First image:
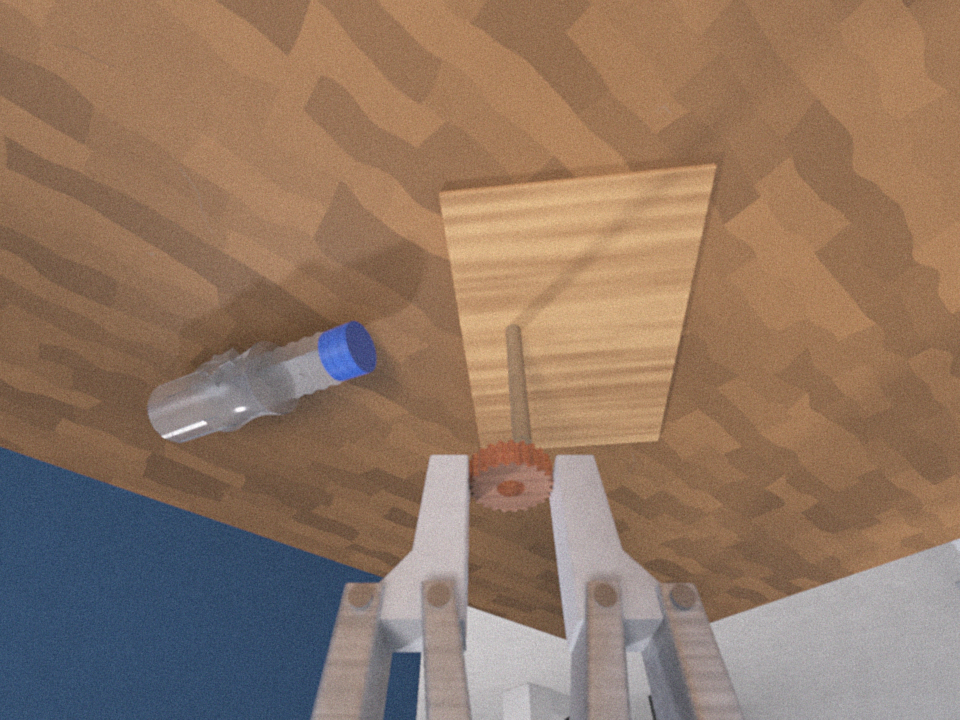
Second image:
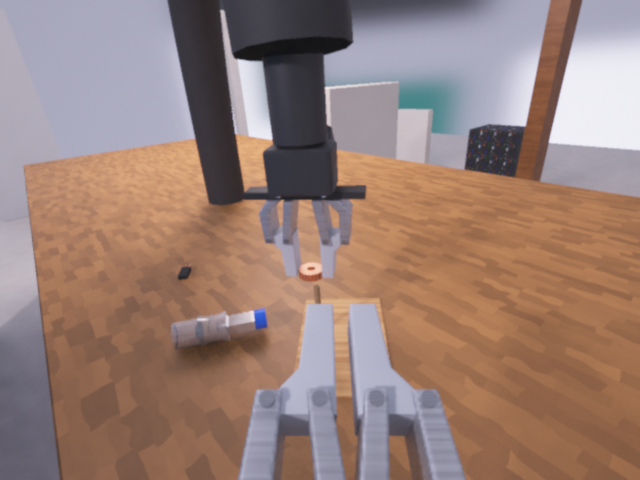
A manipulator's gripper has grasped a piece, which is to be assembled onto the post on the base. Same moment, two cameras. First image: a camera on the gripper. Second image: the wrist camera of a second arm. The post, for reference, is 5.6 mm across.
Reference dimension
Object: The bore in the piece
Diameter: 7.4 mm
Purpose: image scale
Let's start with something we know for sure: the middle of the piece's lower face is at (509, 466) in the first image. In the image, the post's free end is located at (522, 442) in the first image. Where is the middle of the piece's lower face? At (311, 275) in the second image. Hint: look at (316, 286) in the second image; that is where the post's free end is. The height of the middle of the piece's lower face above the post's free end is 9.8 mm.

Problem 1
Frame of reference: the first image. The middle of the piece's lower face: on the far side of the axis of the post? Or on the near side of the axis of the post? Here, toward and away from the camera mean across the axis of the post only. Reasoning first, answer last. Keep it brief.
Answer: The first image: leading end at (509, 466), post at (522, 442)
The second image: leading end at (311, 275), post at (316, 286)
Let g be the gap along the axis, d the offset away from the first image's camera, and s the offset to the right in the first image
s ≈ -3.9 mm
In the first image it looks 6.0 mm out along the axis: 0.78 g + 0.62 d + 0.01 s = 6.0
In the second image it looks 9.9 mm out along the axis: 0.83 g - 0.55 d - 0.07 s = 9.9
Solving: g = 9.8 mm, d = -2.6 mm
Answer: Near side
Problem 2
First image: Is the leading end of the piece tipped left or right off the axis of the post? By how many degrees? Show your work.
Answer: Leading end at (509, 466)
10 mm back along its center line: (511, 498)
If it were straight, that would be at (511, 498)
The difference has a component of 0.1 px right
At about 3.96 px/mm, that's 0.1 / 3.96 = 0.0 mm
Its back end leans asin(0.0 / 10) = 0° that way
Answer: 0°
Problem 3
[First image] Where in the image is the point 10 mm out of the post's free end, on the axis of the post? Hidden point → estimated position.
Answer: (524, 471)
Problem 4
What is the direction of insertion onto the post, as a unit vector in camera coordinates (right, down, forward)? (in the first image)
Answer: [0.00, -0.67, 0.75]
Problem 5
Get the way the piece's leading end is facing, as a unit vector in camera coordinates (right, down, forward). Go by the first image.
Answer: [0.00, -0.66, 0.75]
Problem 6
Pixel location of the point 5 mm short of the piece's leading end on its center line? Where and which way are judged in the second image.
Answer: (311, 270)
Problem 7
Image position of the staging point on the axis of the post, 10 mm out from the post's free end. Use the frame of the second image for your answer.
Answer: (315, 276)
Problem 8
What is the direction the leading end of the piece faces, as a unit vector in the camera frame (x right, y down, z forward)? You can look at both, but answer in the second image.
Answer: [0.06, 0.90, 0.43]
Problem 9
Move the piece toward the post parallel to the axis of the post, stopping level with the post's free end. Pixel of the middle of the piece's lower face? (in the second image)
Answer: (312, 284)
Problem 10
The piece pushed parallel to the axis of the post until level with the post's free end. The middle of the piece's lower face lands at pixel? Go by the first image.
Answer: (508, 437)
